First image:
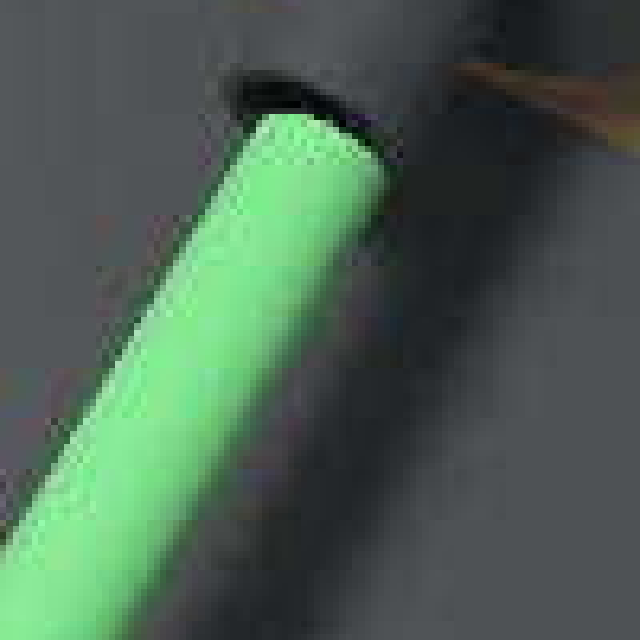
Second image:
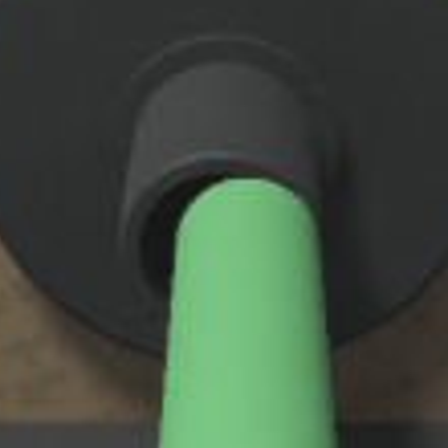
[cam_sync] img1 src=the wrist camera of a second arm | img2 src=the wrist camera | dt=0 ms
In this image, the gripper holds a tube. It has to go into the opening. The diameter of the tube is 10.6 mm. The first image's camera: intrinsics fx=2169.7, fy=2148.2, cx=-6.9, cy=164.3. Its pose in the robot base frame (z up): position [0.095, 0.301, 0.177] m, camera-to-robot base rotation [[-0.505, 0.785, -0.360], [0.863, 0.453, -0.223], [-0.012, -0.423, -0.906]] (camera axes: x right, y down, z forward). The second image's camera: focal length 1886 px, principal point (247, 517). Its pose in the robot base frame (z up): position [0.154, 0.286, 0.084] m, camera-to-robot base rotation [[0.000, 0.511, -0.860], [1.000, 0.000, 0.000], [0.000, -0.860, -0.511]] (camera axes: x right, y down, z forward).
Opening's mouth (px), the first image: (308, 130)
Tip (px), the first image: (321, 157)
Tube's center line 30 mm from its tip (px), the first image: (128, 490)
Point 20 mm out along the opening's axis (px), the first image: (183, 342)
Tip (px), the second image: (247, 246)
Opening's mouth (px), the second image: (220, 251)
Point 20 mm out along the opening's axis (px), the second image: (217, 368)
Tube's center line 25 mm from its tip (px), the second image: (247, 399)
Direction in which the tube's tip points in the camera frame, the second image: [0.00, -0.51, 0.86]
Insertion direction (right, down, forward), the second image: [0.00, -0.51, 0.86]
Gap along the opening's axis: 0.22 cm
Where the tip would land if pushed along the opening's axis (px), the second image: (247, 235)
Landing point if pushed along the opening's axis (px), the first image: (334, 134)
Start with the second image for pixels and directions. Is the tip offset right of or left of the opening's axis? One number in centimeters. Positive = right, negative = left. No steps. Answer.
+0.20
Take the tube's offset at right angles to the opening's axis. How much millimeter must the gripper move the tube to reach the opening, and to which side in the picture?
2.0 mm to the left
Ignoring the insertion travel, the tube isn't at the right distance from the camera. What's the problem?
It's too close to the camera.
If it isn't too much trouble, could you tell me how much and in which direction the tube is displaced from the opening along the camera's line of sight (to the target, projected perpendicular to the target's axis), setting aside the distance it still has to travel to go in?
1.4 mm toward the camera
